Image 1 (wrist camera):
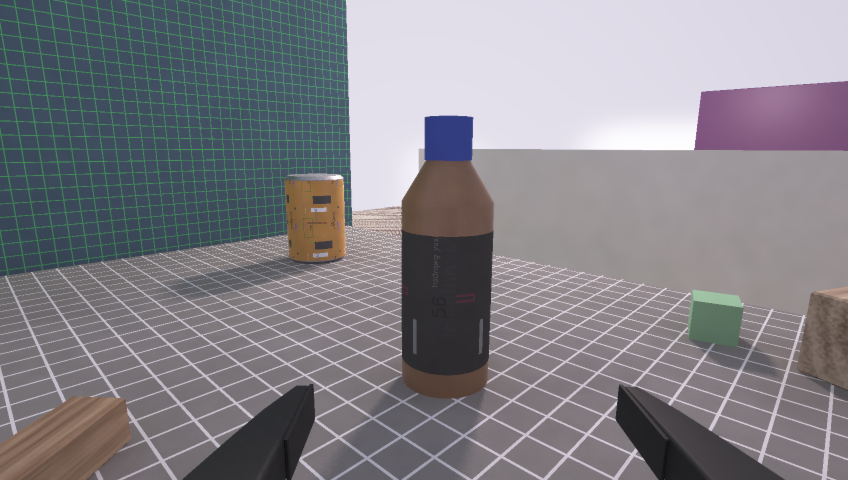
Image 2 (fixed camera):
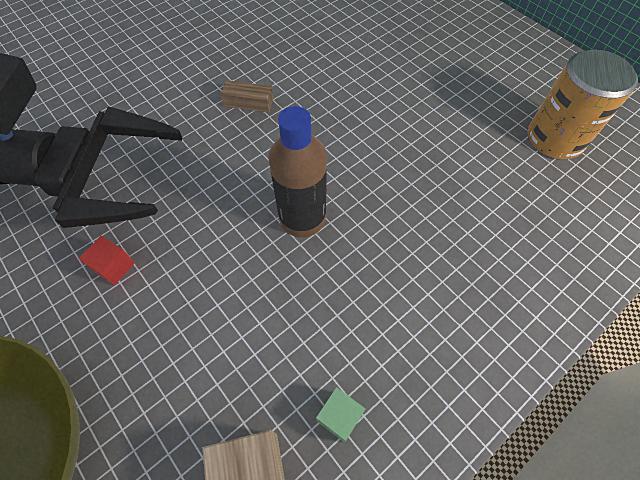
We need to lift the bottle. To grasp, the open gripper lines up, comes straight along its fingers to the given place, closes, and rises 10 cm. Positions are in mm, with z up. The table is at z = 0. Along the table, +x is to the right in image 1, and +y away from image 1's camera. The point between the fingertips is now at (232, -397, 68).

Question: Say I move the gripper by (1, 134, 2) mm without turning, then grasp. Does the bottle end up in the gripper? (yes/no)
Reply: yes

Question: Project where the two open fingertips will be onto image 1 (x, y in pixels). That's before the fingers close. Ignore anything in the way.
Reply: (369, 274) and (524, 275)

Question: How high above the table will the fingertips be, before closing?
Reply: 69 mm
